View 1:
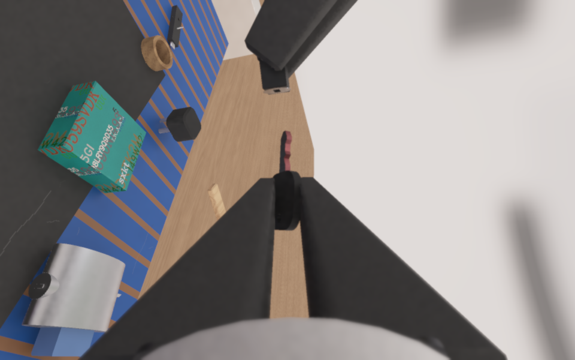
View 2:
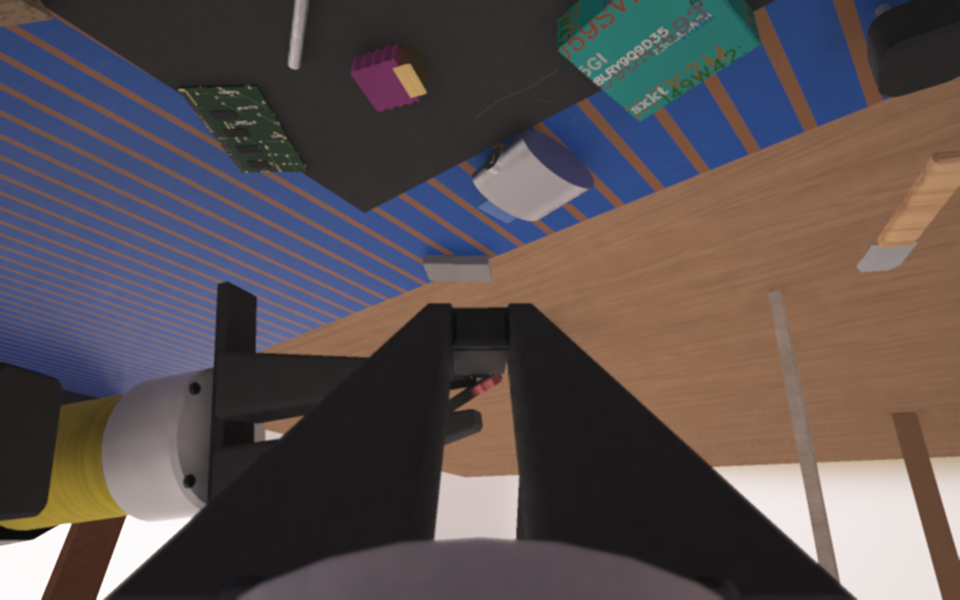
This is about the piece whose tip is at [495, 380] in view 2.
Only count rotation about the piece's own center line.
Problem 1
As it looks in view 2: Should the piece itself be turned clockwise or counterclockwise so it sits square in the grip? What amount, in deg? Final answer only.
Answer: Clockwise, 28°
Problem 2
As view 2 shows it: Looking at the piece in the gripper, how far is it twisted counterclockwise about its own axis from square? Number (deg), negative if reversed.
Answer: 28
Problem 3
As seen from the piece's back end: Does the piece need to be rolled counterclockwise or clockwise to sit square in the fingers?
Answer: Counterclockwise
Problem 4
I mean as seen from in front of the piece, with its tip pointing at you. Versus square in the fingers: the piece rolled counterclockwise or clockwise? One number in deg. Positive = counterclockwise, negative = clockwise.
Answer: 28
